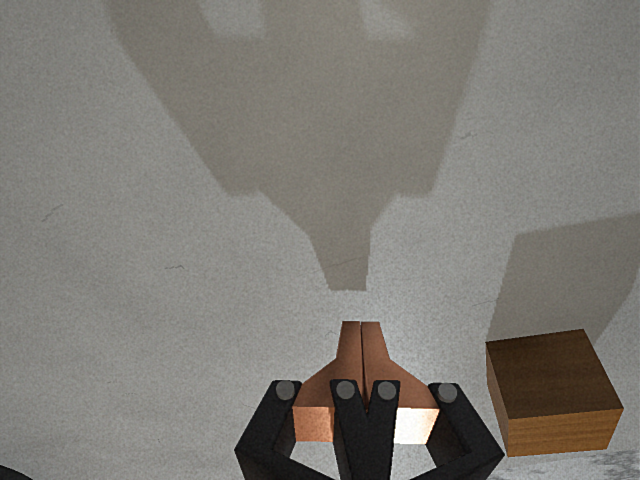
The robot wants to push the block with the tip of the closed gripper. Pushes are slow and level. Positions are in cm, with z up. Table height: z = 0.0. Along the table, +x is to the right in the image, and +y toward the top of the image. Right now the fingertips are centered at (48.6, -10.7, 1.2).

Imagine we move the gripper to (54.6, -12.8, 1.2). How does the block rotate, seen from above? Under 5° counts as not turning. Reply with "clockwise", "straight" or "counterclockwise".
clockwise

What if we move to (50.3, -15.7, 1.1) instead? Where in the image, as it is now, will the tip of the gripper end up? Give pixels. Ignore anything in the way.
(396, 412)

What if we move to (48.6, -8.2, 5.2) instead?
(375, 442)

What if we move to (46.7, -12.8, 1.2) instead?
(301, 375)
